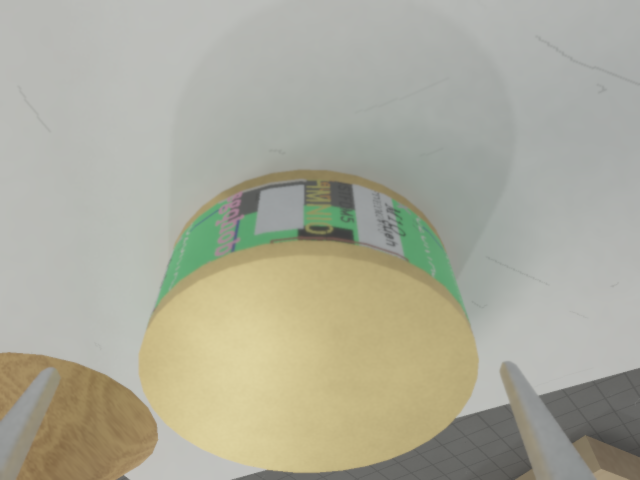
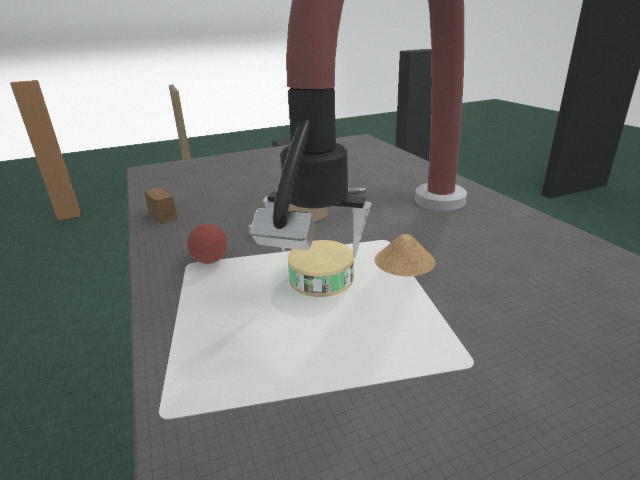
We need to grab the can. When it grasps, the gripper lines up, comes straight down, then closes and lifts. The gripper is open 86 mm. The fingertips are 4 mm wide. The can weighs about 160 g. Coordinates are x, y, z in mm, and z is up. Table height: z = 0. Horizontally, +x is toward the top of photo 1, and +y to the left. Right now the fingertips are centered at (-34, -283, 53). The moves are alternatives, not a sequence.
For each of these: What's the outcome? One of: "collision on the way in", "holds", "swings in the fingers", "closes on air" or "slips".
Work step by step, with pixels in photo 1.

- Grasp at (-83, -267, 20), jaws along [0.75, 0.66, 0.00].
Open fingertips: (116, 312) and (330, 446)
Their height above the table: 20 mm
Way in: clear.
The fingers overlap it by 15 mm from their tips.
They meet a corner or a slope.
That's too steep for friction to hold.
Answer: slips

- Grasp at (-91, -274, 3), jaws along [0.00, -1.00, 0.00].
Open fingertips: (139, 361) and (395, 358)
Their height above the table: 3 mm
Way in: a finger hits the can at (410, 441).
Answer: collision on the way in
